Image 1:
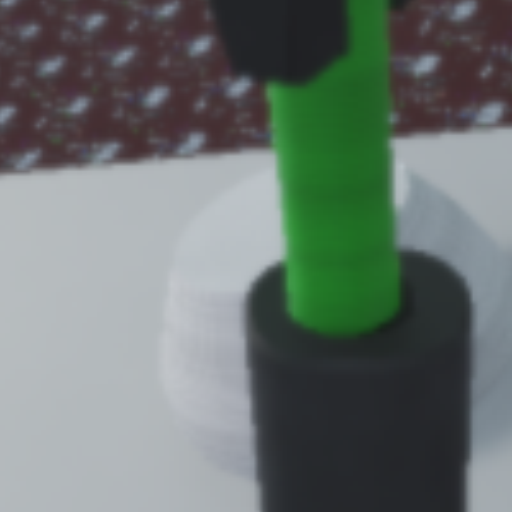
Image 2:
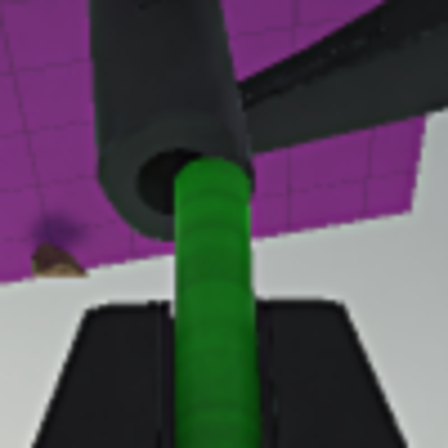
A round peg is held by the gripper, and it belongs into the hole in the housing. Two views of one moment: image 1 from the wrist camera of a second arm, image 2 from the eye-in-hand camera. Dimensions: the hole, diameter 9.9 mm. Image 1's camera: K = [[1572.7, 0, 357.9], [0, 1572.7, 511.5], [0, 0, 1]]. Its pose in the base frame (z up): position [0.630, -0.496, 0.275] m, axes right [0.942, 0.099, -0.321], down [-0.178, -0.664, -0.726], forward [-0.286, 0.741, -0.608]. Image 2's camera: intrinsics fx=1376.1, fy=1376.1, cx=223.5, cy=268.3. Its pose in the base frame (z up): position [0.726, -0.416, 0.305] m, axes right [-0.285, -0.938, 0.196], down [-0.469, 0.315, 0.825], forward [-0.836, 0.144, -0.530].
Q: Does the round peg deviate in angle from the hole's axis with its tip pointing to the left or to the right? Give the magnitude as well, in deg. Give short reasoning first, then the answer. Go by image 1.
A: Tip at (345,314)
10 mm back along its center line: (337,195)
If it were straight, that would be at (341,202)
The difference has a component of 4.1 px to the left
At about 13.43 px/mm, that's 4.1 / 13.43 = 0.3 mm
Its back end leans asin(0.3 / 10) = 2° that way, so its tip points to the right
Answer: Right, 2°
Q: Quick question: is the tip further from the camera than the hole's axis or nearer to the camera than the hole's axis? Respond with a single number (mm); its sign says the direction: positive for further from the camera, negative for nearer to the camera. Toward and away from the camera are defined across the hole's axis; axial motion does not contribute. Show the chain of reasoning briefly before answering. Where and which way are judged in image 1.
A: Image 1: tip at (345,314), hole at (357,300)
Image 2: tip at (211,181), hole at (177,182)
Let g be the gap along the axis, d the offset away from image 1's camera, and s the offset to the right in image 1
s ≈ -1.0 mm
In image 1 it looks -1.1 mm out along the axis: 0.83 g + 0.56 d = -1.1
In image 2 it looks 4.0 mm across the axis (right is positive): -0.93 d - 0.37 s = 4.0
Solving: g = 1.3 mm, d = -3.9 mm
Answer: -3.9
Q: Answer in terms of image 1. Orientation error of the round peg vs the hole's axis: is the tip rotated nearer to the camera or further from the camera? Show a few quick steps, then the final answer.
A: If it were straight, the round peg would be seen about 55° from end-on
It's seen about 61° from end-on
Its back end leans 61 - 55 = 6° further from the camera, so its tip points nearer to the camera
Answer: Nearer
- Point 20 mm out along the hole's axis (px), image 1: (350,69)
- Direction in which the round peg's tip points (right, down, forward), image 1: [0.06, 0.81, 0.59]
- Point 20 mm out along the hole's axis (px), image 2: (191,294)
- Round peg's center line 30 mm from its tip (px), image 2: (216,376)
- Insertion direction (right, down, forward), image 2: [-0.10, -0.65, 0.76]
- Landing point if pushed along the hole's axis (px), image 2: (210,174)
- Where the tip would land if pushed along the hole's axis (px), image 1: (345,328)
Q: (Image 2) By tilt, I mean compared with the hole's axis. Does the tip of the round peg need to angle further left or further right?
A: Further left
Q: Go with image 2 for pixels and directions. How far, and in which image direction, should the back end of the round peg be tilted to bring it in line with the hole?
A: 5° to the right
